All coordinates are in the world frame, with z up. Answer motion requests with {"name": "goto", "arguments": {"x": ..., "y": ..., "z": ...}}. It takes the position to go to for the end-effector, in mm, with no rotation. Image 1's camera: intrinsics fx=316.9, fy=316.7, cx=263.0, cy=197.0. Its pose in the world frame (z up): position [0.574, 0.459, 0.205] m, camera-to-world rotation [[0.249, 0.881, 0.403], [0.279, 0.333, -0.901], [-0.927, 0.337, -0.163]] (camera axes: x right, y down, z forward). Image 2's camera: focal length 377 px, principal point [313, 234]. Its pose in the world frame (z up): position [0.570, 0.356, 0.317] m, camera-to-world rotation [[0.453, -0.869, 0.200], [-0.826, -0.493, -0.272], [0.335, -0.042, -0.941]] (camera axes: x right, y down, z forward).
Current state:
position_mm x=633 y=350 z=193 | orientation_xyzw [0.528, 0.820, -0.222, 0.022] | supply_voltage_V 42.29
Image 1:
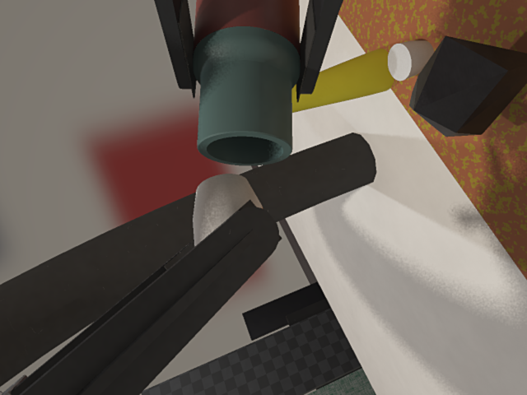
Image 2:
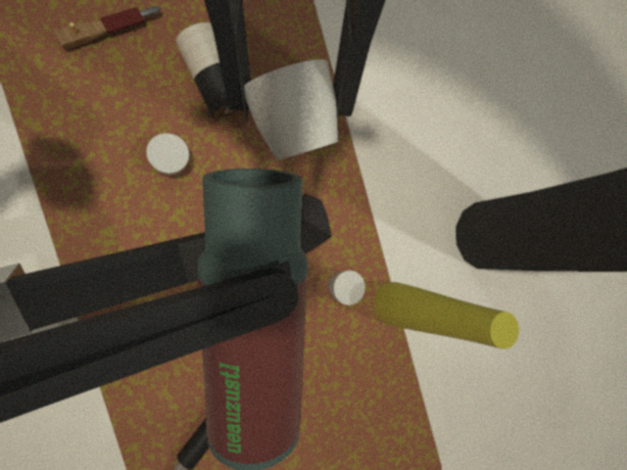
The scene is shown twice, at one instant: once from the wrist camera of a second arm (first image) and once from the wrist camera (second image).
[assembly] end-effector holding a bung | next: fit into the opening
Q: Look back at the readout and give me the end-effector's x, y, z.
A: x=633 y=350 z=193
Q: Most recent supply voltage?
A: 42.29 V
